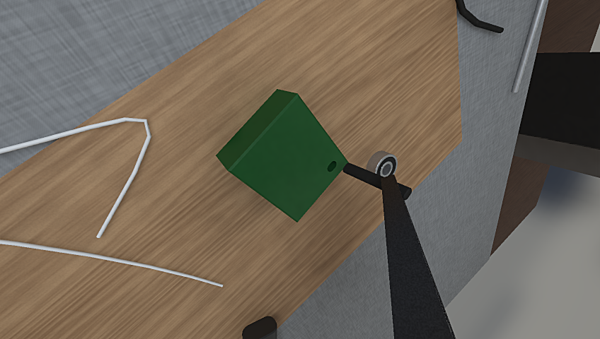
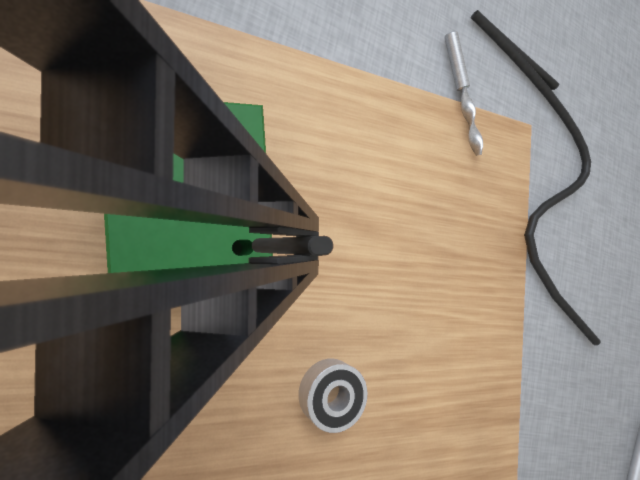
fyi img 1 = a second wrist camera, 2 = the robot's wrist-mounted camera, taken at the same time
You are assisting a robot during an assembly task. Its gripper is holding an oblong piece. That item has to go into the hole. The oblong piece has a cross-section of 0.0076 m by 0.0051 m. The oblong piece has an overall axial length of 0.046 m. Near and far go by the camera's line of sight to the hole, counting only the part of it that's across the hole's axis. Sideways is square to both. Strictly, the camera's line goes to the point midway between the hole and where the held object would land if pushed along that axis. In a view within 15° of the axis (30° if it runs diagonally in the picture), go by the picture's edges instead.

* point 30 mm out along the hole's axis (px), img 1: (362, 183)

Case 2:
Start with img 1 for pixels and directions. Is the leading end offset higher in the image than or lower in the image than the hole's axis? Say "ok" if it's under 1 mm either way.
higher
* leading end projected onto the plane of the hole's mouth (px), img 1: (335, 161)
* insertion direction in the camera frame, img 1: [-0.52, -0.37, 0.77]
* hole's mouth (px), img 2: (243, 247)

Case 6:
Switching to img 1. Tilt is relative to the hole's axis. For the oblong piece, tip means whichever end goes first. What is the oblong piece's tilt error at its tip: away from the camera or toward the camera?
The tip is off by 3° toward the camera.
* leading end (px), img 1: (346, 167)
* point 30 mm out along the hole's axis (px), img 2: (264, 245)

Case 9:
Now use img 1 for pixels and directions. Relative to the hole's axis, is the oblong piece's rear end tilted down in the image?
no

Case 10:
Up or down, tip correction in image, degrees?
Up 3°
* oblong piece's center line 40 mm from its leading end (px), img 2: (311, 245)
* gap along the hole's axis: 1.14 cm
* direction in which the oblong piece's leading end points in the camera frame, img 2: [-0.47, 0.01, 0.88]
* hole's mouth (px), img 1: (332, 166)
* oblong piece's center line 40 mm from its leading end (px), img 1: (398, 190)

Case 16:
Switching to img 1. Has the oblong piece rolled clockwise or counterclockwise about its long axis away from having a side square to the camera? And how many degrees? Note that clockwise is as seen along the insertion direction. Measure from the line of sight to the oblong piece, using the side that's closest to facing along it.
Can't tell exactly from this view: somewhere between 41 deg clockwise and 10 deg clockwise. A closer look or another angle would help.
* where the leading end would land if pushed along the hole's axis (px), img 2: (253, 246)
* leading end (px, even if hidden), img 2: (261, 245)

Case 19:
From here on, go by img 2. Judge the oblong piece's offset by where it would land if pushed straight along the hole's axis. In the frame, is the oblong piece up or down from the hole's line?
It's up from the line in the frame.
